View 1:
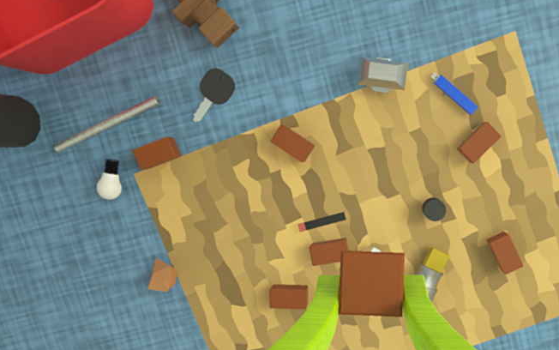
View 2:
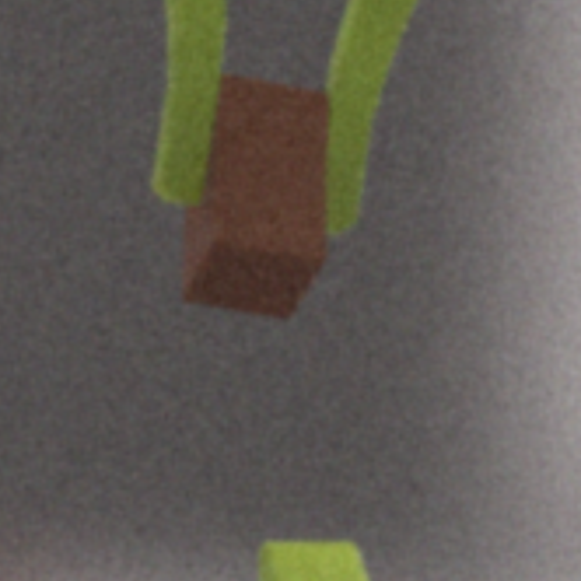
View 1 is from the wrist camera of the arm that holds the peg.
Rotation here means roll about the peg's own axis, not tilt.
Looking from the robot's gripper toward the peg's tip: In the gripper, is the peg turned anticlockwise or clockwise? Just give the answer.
Clockwise
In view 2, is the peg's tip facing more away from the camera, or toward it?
Toward
